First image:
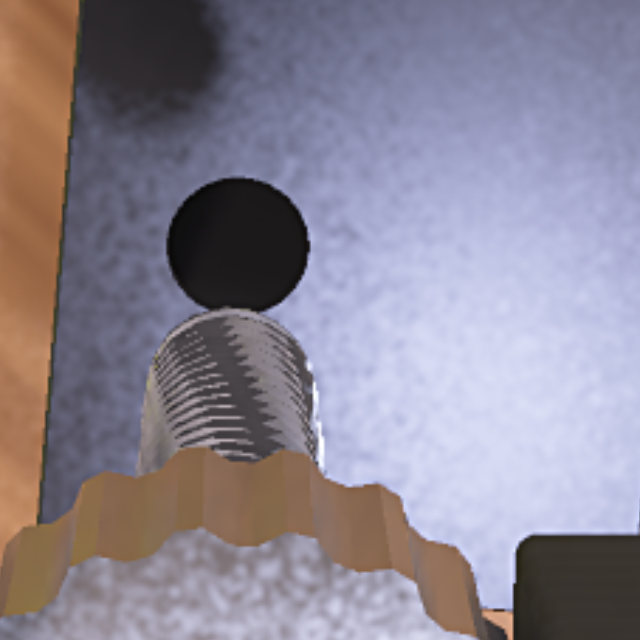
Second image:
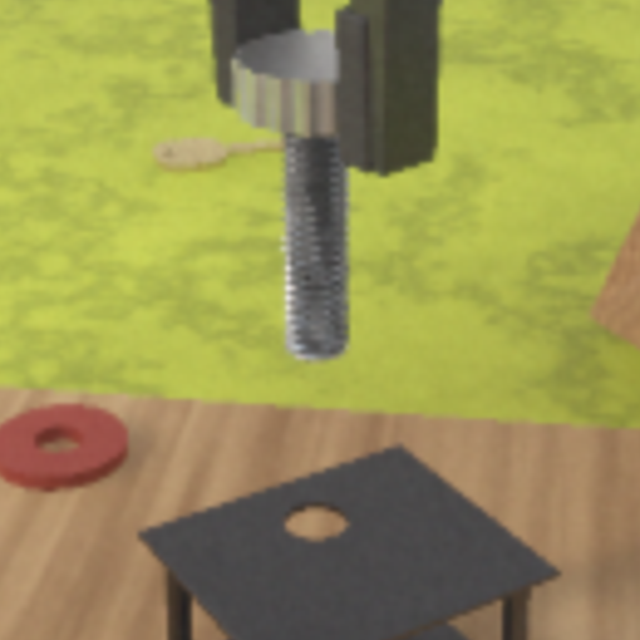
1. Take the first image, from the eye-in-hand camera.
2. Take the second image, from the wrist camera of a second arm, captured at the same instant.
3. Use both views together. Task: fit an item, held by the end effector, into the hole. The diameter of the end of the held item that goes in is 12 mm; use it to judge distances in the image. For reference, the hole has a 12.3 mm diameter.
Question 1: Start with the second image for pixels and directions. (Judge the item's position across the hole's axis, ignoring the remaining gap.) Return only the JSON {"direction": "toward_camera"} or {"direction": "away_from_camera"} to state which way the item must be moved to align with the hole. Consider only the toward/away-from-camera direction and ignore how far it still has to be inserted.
{"direction": "toward_camera"}
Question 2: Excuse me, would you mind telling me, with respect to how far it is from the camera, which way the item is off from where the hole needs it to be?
Too far from the camera
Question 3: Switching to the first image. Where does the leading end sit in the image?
(230, 386)
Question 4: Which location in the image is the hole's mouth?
(238, 247)
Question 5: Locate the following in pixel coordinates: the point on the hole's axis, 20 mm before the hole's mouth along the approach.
(238, 323)
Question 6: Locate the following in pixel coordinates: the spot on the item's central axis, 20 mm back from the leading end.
(230, 501)
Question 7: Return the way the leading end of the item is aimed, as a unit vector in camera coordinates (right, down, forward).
[0.00, -0.15, 0.99]
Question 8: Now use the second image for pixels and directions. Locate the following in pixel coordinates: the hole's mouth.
(315, 520)
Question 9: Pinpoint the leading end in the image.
(317, 347)
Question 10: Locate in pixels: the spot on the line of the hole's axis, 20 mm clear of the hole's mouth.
(315, 430)
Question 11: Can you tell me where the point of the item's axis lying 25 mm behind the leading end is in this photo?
(316, 224)
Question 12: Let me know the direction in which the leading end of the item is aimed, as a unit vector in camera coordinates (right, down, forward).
[0.01, 0.93, 0.37]
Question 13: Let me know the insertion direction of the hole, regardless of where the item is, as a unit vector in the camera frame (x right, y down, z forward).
[0.01, 0.93, 0.37]
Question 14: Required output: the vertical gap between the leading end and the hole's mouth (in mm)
37
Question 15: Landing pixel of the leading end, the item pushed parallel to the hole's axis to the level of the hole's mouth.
(318, 516)
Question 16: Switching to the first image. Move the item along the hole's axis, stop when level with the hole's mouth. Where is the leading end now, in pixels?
(230, 234)
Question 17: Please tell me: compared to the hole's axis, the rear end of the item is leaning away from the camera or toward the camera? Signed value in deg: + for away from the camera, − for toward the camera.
0
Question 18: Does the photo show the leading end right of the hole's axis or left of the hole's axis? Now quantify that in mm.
1 mm left
